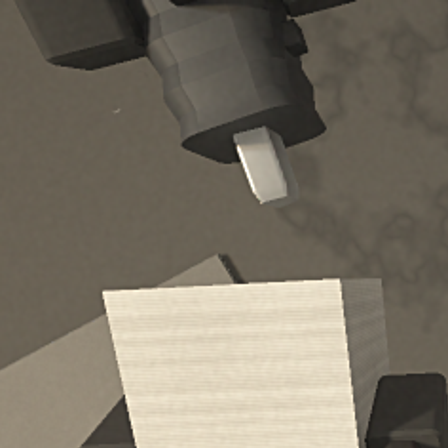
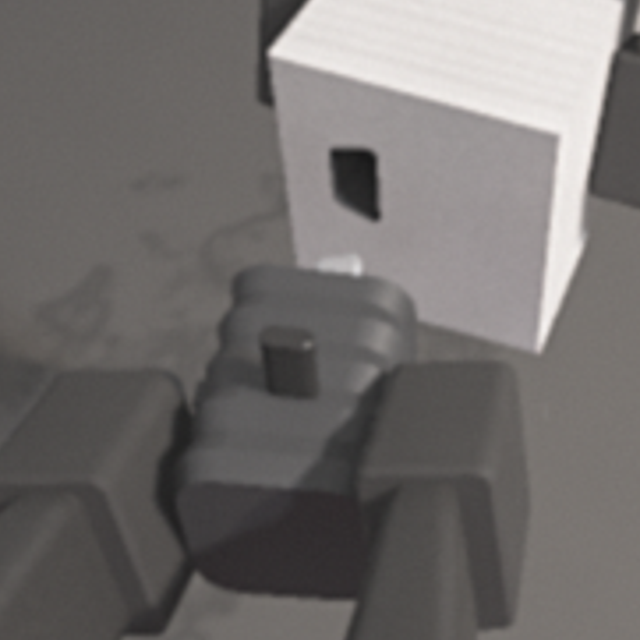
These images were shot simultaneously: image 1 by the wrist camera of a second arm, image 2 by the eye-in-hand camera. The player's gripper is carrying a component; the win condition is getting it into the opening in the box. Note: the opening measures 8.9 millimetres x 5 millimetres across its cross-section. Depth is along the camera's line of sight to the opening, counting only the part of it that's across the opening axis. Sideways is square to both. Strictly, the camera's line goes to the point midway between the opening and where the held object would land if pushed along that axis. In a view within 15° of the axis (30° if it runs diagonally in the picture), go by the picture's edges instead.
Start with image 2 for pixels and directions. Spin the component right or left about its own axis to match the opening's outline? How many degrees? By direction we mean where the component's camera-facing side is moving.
1 degree left
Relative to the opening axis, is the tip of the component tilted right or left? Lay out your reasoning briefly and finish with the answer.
Tip at (341, 279)
20 mm back along its center line: (304, 447)
If it were straight, that would be at (248, 438)
The difference has a component of 52.2 px right
At about 12.66 px/mm, that's 52.2 / 12.66 = 4.1 mm
Its rear end leans asin(4.1 / 20) = 12° that way, so its tip points left
Final answer: Left
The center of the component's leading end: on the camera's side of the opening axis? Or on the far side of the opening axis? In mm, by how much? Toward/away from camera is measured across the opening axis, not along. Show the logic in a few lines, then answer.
Image 2: tip at (341, 279), opening at (354, 182)
Image 1: tip at (282, 201), opening at (305, 281)
Let g be the gap along the axis, d the offset away from image 2's camera, and s the offset to the right in image 2
s ≈ 3.6 mm
In image 2 it looks 8.2 mm out along the axis: 0.71 g + 0.71 d - 0.02 s = 8.2
In image 1 it looks 10.1 mm out along the axis: 1.0 g - 0.01 d - 0.01 s = 10.1
Solving: g = 10.2 mm, d = 1.5 mm
Final answer: 1.5 mm to the far side
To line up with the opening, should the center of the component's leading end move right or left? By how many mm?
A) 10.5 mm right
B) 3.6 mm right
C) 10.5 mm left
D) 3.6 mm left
D
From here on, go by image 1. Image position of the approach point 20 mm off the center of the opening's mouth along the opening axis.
(283, 109)
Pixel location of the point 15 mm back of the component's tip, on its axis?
(236, 75)
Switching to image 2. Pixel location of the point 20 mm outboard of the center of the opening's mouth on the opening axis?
(266, 321)
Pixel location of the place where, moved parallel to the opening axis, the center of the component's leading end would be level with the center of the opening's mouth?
(381, 213)
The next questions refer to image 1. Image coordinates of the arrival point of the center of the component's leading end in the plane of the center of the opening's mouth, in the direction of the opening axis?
(292, 282)
